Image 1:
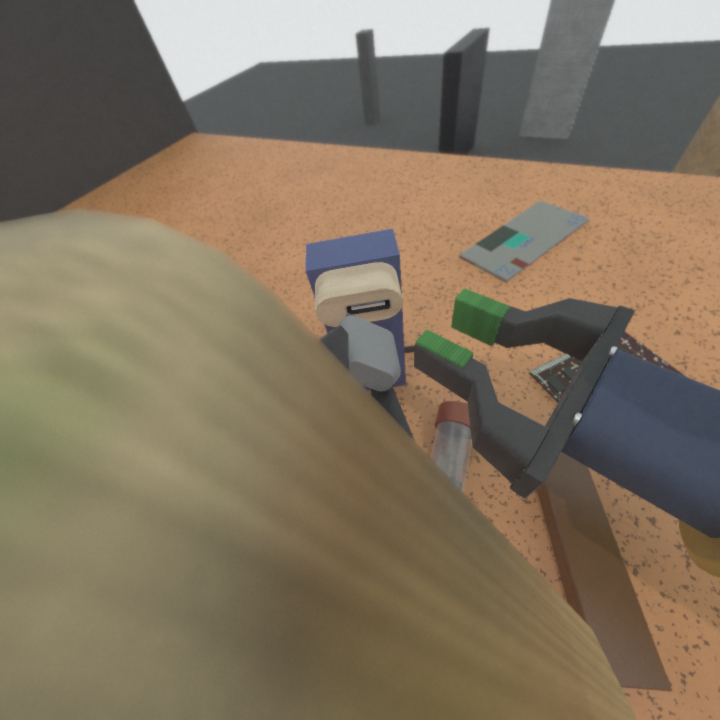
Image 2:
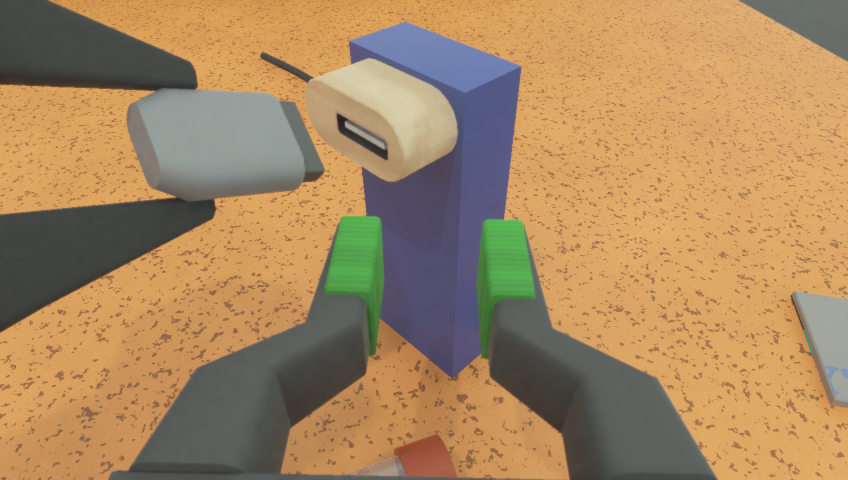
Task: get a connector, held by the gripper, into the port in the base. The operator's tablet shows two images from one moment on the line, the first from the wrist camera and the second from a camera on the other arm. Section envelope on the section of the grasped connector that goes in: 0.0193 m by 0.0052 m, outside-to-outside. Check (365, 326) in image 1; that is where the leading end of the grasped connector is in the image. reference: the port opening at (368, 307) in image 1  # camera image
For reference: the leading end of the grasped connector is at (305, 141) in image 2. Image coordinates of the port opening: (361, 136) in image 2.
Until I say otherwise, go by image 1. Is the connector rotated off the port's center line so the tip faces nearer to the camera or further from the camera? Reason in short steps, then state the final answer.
If it were straight, the connector would be seen about 48° from end-on
It's seen about 27° from end-on
Its tail end leans 48 - 27 = 21° nearer to the camera, so its tip points further from the camera
Answer: Further
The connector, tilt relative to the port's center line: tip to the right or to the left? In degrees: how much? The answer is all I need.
1 degree right
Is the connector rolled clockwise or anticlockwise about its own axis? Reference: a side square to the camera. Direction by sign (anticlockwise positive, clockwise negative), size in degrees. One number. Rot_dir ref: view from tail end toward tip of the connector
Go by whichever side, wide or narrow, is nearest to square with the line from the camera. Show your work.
Across its tip, its midline runs from (344, 317) to (386, 335)
Square to the camera, that would run from (342, 328) to (388, 325)
So it's rolled about 29° clockwise
Answer: -29
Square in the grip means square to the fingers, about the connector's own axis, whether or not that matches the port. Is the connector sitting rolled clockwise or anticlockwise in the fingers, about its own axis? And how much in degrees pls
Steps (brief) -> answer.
Across its tip, its midline runs from (344, 317) to (386, 335)
Square in the fingers, that would run from (351, 309) to (379, 342)
So it's rolled about 28° anticlockwise
Answer: 28 degrees anticlockwise
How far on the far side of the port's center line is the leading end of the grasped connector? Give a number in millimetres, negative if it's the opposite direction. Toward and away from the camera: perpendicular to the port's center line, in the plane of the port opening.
-3.8
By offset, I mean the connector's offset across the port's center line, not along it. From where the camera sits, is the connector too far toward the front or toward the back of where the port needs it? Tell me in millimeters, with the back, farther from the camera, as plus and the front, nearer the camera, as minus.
-3.8 mm
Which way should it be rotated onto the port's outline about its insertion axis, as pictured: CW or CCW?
CCW
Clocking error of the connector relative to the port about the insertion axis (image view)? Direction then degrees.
CW 35 deg
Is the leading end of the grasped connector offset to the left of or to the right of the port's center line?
Left
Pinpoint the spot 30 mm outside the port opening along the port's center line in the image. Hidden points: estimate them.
(375, 360)
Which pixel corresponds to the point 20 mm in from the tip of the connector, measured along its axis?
(367, 351)
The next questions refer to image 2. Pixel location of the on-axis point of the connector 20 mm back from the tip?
(223, 143)
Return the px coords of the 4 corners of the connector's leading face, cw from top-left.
(294, 99), (326, 170), (315, 182), (284, 113)
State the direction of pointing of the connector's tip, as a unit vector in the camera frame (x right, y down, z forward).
[0.66, -0.16, 0.73]
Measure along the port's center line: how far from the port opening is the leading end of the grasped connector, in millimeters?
14.7 mm
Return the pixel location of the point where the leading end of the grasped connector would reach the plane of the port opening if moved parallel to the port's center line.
(354, 119)
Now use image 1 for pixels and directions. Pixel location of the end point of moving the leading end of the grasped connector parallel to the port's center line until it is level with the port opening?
(362, 302)
